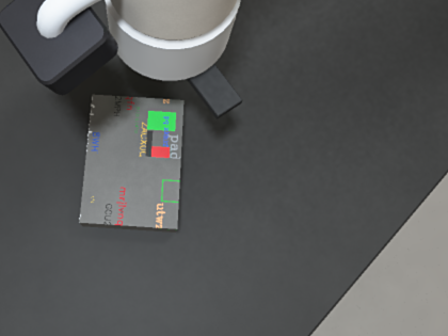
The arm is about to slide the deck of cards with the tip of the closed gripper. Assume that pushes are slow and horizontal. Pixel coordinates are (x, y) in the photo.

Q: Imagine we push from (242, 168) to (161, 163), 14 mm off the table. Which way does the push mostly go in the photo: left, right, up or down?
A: left

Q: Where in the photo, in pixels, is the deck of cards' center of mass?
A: (133, 162)

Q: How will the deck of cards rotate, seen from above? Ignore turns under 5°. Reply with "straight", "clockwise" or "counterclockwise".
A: straight
